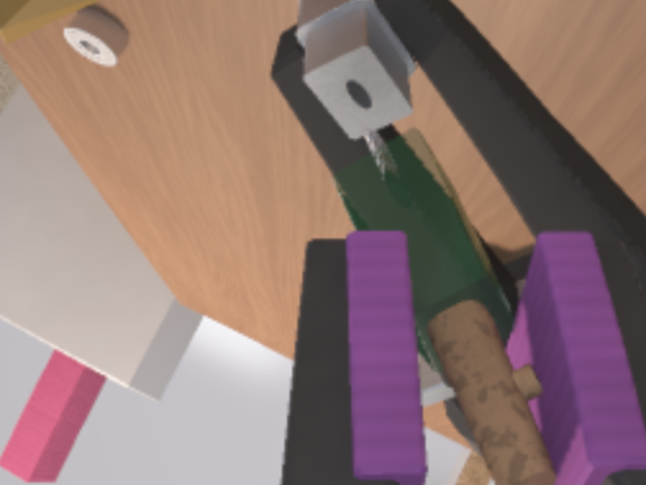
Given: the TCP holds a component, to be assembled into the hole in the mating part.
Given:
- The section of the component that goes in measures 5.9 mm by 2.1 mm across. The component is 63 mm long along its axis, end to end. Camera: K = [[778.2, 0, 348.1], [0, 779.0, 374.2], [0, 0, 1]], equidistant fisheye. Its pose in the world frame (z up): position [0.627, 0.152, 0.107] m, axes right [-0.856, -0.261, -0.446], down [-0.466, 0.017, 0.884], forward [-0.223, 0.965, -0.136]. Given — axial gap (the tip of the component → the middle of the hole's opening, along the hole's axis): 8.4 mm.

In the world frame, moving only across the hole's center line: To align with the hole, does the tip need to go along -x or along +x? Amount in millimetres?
2.9 mm +x

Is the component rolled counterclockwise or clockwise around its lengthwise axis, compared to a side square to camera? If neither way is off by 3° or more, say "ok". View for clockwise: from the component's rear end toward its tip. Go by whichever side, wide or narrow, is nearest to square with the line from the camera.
counterclockwise

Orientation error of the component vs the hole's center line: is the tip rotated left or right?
left

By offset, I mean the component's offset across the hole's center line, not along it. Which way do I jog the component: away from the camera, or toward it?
toward

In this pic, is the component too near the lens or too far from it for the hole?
Too far

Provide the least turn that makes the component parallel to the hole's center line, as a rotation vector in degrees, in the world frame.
[-11, 9, 2]

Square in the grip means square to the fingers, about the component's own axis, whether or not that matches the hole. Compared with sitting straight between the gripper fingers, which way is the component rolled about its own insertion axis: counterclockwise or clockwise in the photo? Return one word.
counterclockwise

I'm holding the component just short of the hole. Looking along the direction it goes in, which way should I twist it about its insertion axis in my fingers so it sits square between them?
Clockwise

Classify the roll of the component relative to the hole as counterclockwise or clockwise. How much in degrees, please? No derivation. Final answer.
2° clockwise

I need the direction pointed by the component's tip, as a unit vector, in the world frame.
[0.41, 0.64, -0.65]

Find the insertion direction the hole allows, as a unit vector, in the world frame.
[0.28, 0.51, -0.81]

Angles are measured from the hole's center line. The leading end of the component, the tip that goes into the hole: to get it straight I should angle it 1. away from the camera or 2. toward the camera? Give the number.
2

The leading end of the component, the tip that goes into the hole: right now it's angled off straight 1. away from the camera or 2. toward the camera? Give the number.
1

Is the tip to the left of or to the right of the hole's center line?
right

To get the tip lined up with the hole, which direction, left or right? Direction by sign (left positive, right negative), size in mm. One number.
+2.0

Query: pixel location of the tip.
[374, 139]

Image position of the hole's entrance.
[359, 94]

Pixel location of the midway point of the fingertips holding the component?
[460, 301]

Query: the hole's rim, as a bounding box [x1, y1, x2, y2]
[345, 80, 372, 108]

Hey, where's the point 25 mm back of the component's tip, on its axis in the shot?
[423, 243]

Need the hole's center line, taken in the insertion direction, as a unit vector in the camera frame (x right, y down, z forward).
[-0.01, -0.84, 0.54]

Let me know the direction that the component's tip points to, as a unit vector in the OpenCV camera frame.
[-0.23, -0.75, 0.62]

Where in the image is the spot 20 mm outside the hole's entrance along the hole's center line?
[362, 179]

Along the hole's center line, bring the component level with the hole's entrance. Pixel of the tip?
[372, 106]
